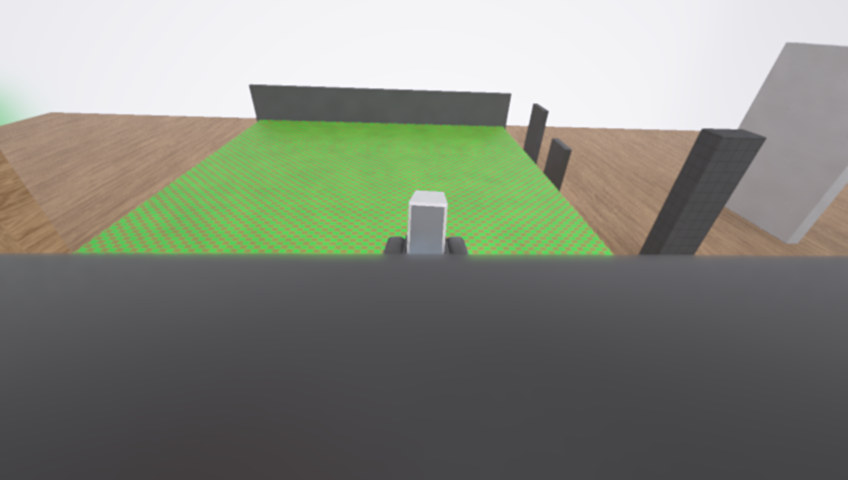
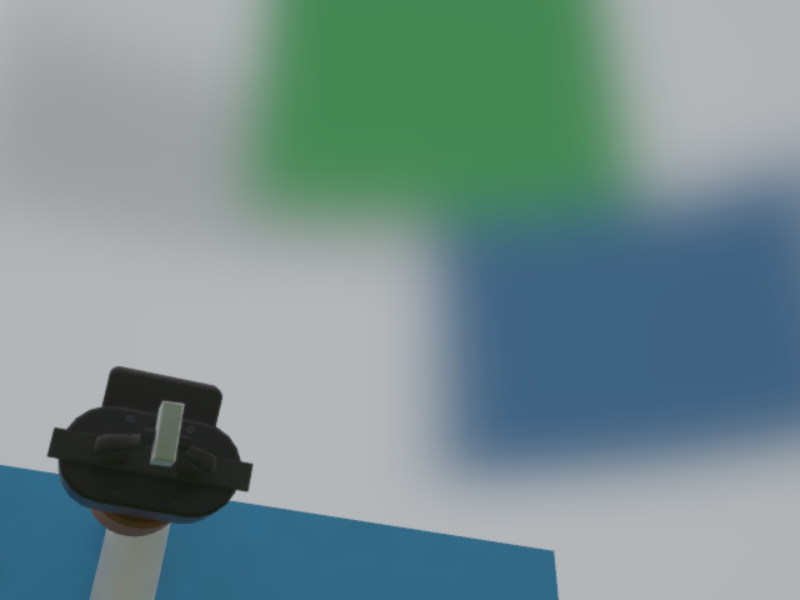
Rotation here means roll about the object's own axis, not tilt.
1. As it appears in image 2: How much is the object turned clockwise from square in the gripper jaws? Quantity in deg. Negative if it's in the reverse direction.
-3
